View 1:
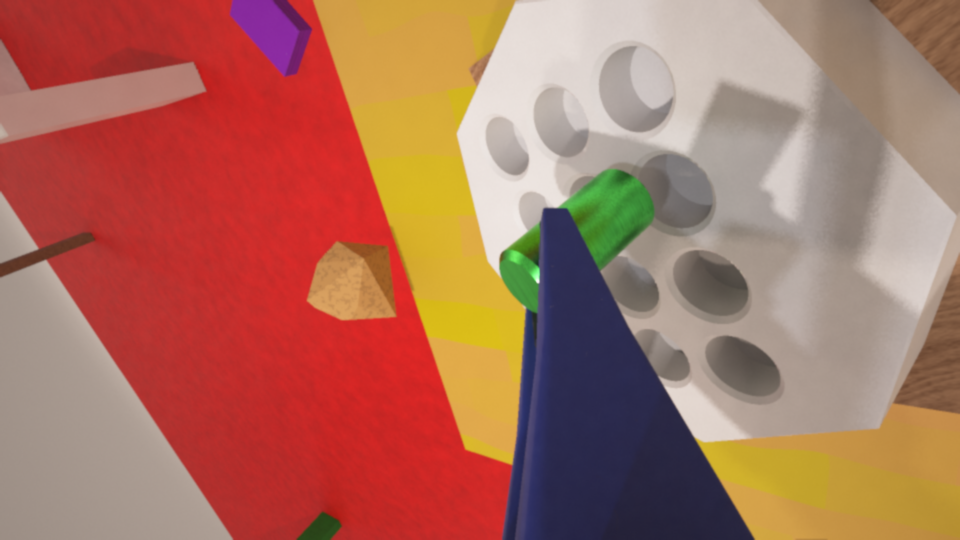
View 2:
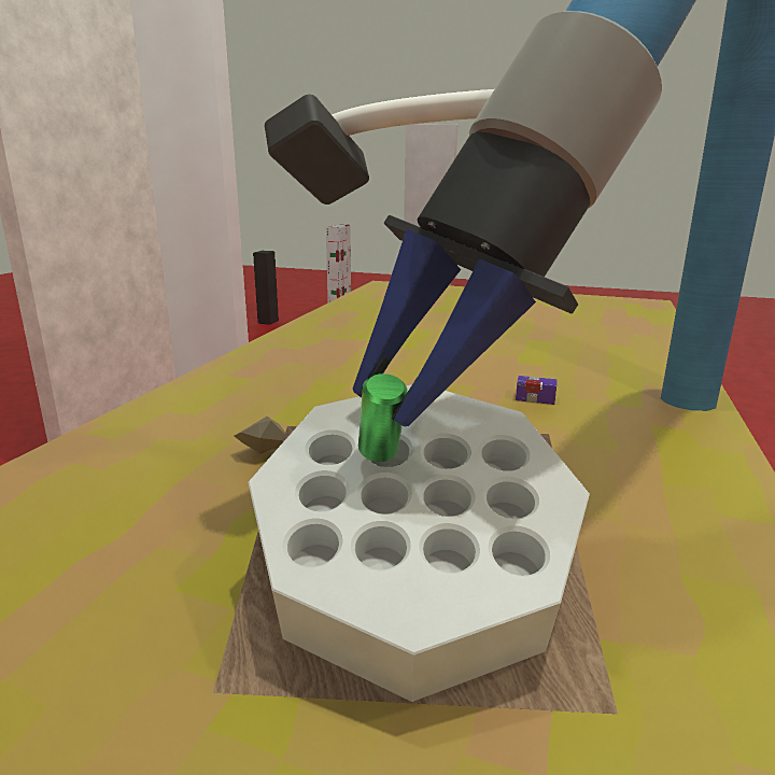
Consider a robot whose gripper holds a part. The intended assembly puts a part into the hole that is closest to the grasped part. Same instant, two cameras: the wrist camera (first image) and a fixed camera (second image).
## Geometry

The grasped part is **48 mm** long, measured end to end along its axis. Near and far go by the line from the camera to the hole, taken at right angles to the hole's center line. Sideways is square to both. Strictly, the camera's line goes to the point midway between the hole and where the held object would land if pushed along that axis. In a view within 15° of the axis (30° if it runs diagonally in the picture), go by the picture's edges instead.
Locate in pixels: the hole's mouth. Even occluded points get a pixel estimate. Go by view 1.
(669, 194)
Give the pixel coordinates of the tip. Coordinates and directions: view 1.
(626, 197)
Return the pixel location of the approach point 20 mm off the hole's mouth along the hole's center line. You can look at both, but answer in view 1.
(632, 224)
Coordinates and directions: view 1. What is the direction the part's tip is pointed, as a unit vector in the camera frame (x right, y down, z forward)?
[0.72, -0.58, 0.37]
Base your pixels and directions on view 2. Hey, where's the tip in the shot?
(378, 448)
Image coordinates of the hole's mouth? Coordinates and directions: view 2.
(387, 448)
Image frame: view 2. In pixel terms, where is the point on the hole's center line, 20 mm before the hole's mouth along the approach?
(387, 422)
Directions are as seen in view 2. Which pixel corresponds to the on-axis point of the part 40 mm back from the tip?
(384, 397)
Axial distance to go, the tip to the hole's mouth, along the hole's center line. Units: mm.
8.5 mm
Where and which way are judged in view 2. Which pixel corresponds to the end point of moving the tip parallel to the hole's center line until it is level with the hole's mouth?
(378, 459)
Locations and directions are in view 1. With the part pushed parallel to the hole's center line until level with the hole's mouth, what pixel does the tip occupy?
(642, 186)
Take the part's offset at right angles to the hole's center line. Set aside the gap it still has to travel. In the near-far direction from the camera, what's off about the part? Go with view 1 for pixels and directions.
It's too far from the camera.
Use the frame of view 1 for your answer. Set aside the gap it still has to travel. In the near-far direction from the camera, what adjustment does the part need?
Move it nearer the camera.
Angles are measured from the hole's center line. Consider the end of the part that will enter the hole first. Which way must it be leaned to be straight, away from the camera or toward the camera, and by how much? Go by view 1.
Away from the camera, 6°
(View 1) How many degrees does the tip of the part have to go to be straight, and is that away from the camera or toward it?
6°, away from the camera
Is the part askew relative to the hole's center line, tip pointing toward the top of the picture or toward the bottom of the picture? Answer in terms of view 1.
up
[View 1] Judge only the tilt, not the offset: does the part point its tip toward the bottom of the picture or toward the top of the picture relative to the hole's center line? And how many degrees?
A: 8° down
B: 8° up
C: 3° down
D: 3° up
D
